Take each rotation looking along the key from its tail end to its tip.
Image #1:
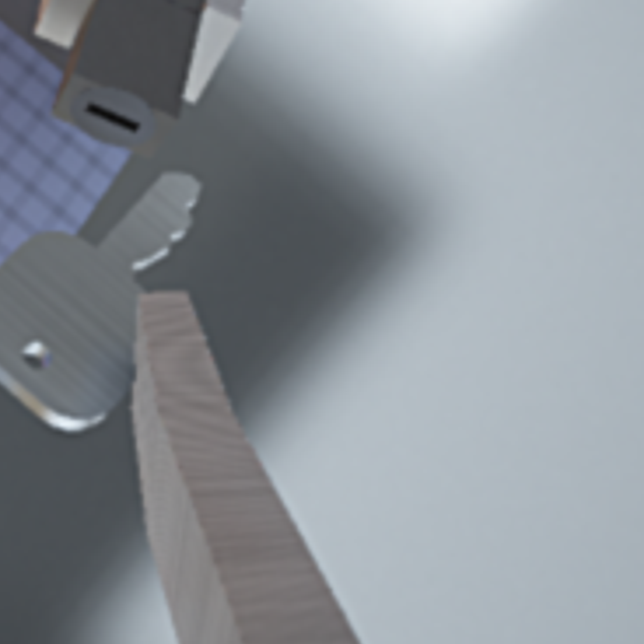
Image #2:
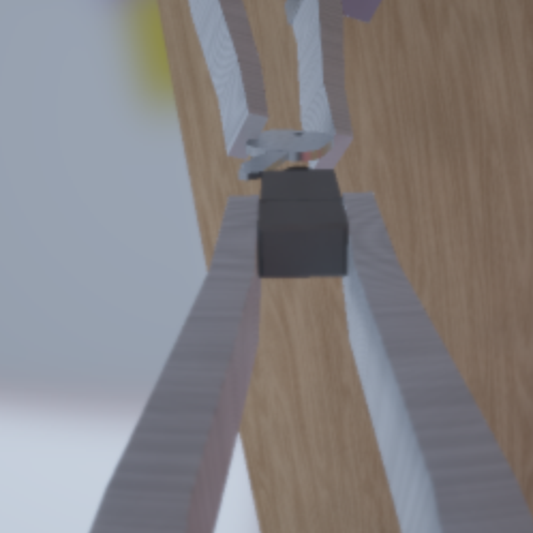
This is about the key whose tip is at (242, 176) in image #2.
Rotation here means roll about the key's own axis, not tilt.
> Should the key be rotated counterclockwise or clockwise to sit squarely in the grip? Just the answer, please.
counterclockwise
